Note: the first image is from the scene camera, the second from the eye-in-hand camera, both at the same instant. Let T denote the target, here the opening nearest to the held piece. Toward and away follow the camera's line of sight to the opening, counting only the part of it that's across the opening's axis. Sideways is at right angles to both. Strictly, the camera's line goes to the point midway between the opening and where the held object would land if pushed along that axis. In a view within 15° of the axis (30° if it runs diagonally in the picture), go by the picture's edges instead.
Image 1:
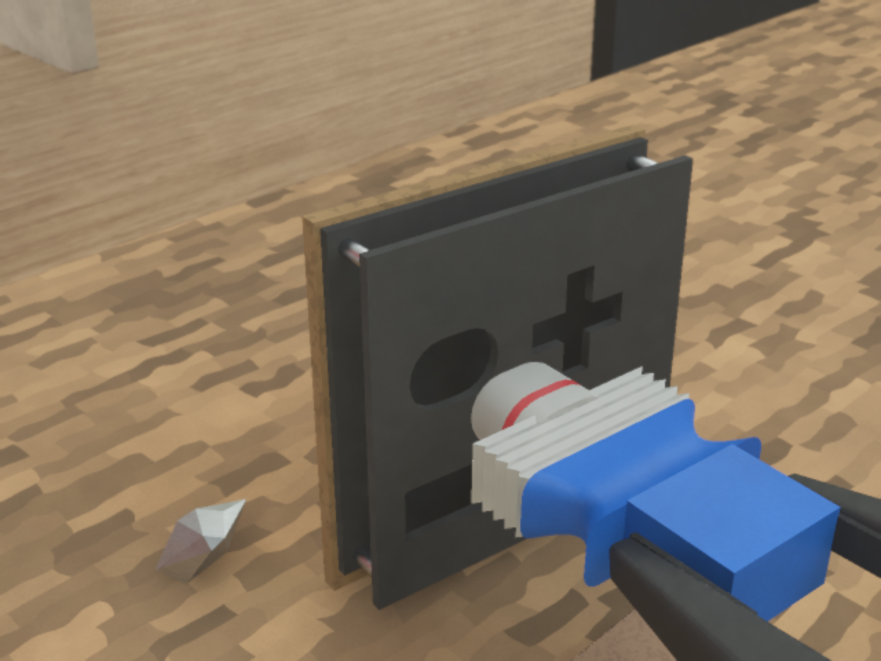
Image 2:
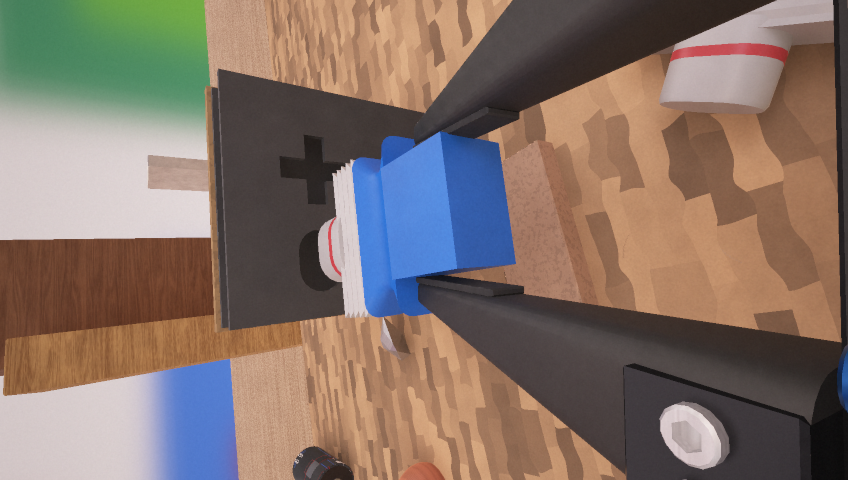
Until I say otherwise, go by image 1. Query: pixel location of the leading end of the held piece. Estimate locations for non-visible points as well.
(510, 400)
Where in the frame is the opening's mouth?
(455, 369)
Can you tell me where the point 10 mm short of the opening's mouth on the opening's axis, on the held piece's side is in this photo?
(478, 385)
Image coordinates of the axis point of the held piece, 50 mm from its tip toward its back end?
(659, 498)
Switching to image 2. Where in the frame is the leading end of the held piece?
(339, 250)
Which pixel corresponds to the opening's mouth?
(322, 260)
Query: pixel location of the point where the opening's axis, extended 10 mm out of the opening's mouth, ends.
(330, 258)
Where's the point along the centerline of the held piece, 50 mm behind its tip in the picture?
(405, 226)
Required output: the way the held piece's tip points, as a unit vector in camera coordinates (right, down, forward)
[-0.60, 0.17, 0.79]
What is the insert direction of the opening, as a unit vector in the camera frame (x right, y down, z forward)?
[-0.59, 0.13, 0.80]
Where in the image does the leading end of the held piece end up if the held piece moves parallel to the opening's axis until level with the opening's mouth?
(321, 255)
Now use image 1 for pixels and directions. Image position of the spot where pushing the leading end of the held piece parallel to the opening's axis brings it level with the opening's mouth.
(461, 366)
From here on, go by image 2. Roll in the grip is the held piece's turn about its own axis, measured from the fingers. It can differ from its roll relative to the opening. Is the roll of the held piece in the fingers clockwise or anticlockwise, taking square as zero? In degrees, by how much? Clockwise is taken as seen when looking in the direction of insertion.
Clockwise, 0.2 degrees
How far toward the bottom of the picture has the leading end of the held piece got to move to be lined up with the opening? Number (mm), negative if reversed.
2.2
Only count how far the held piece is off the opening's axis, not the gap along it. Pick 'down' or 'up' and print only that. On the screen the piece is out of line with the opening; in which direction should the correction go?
down
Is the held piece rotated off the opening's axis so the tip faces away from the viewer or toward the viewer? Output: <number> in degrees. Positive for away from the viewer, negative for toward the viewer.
-1.3
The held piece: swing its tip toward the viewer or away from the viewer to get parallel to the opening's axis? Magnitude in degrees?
Away, 1.3 degrees
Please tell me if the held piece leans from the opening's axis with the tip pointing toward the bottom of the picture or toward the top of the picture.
Down
